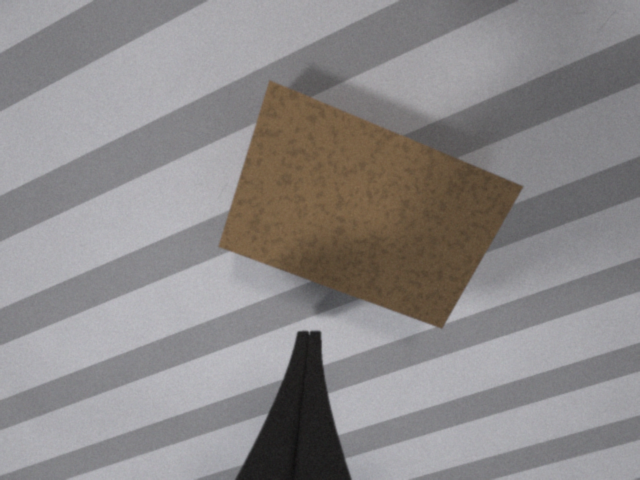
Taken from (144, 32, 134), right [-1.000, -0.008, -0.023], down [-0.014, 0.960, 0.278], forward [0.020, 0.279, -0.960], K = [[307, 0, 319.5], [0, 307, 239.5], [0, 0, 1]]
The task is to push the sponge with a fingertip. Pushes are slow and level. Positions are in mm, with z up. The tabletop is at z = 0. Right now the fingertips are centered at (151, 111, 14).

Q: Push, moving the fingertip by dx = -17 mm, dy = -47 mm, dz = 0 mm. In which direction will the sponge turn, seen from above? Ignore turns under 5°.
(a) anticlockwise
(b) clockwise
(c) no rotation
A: c

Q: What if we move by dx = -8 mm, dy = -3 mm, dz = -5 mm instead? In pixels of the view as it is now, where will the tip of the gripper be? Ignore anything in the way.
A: (326, 324)

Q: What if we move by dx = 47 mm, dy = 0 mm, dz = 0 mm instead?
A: (204, 333)

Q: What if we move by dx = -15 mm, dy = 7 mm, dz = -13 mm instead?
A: (341, 334)

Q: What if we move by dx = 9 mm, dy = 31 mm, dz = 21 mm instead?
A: (285, 431)

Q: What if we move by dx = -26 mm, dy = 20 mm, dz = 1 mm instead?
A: (365, 376)
